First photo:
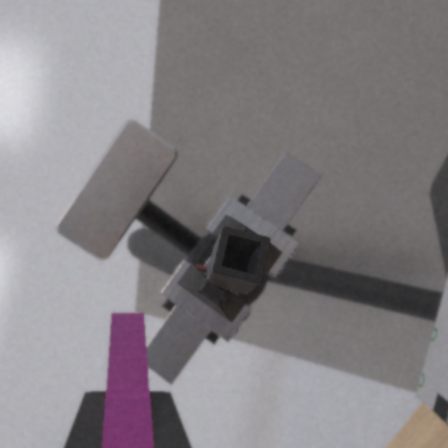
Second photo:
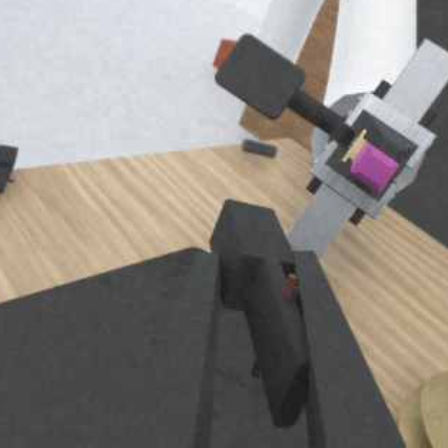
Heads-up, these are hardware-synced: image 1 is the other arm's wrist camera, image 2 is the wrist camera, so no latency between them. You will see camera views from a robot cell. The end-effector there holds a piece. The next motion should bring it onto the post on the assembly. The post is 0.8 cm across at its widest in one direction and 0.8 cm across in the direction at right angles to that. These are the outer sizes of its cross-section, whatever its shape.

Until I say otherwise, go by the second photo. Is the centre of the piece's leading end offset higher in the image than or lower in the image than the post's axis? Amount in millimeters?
13.2 mm lower
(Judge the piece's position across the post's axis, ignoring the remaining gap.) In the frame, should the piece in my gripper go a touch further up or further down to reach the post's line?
up
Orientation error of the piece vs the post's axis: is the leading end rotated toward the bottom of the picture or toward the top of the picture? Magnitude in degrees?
21° up
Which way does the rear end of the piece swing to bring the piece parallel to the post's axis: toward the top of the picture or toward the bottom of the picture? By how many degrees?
21° up
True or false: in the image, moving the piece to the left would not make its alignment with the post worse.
False
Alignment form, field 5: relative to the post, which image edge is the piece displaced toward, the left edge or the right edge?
Left edge
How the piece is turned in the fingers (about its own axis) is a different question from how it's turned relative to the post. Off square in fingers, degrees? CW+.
+22°
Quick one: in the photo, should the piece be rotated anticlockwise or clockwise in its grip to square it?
It should be rotated anticlockwise in its grip.
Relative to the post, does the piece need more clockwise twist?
Yes.
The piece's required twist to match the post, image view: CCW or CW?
CW
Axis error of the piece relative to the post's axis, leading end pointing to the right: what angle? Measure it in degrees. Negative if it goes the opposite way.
-23
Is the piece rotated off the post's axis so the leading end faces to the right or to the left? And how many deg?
23° left
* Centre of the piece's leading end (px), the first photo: [241, 254]
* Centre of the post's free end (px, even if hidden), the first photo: [127, 324]
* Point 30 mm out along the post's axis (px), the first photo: [127, 277]
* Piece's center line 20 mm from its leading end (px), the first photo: [231, 268]
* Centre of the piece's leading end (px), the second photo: [241, 226]
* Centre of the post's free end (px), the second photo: [375, 169]
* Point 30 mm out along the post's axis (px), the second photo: [381, 183]
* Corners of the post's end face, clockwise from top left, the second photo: [372, 154], [390, 167], [377, 184], [360, 171]
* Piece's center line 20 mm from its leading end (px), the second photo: [260, 283]
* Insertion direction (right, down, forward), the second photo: [0.20, 0.05, 0.98]
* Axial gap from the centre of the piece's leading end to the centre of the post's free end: 4.0 mm
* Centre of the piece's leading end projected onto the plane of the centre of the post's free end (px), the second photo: [245, 222]
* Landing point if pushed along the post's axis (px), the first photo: [245, 260]
